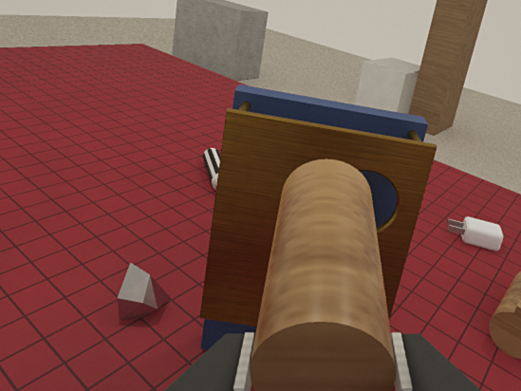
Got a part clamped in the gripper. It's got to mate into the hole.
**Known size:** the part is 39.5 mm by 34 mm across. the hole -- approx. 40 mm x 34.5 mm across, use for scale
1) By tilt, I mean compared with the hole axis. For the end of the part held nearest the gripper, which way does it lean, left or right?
left

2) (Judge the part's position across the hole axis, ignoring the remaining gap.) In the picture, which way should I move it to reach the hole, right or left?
right

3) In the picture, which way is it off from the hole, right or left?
left

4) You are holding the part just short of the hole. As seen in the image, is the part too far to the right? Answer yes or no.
No

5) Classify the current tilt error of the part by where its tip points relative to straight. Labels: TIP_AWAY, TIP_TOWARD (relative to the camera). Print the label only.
TIP_TOWARD

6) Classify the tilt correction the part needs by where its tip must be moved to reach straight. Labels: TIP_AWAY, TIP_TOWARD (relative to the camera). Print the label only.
TIP_AWAY

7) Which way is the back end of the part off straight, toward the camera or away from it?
Away from the camera, by 6°.

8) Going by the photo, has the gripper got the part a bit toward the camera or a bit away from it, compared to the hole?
A bit toward the camera, 29 mm.

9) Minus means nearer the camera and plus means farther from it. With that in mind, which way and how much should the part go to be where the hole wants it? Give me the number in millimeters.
+29 mm

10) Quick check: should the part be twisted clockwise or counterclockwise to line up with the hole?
clockwise

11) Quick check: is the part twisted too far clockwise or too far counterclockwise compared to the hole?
counterclockwise
